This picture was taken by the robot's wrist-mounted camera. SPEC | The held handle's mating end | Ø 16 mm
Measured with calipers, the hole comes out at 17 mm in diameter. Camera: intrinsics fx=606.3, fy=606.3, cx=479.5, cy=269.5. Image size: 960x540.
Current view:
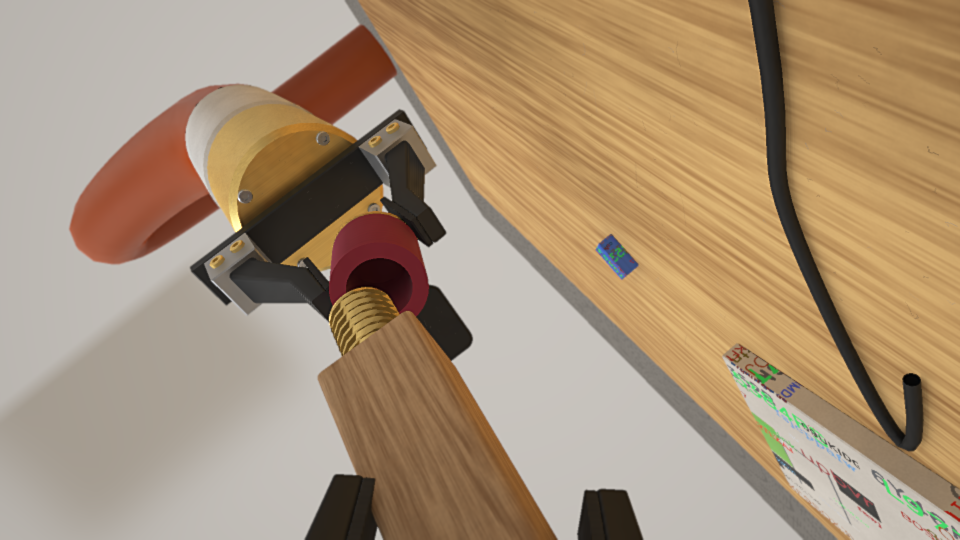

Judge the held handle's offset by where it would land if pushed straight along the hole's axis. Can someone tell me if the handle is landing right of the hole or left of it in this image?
It's landing left of it.

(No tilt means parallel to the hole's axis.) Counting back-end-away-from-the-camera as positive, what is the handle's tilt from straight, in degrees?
8 degrees

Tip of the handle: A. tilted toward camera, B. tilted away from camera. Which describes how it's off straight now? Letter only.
A

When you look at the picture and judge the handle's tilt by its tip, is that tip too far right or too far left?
The tip is too far left.

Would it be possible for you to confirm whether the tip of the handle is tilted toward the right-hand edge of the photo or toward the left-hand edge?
It is tilted toward the left-hand edge.

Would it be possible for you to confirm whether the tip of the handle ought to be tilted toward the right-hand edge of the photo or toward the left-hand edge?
It ought to be tilted toward the right-hand edge.
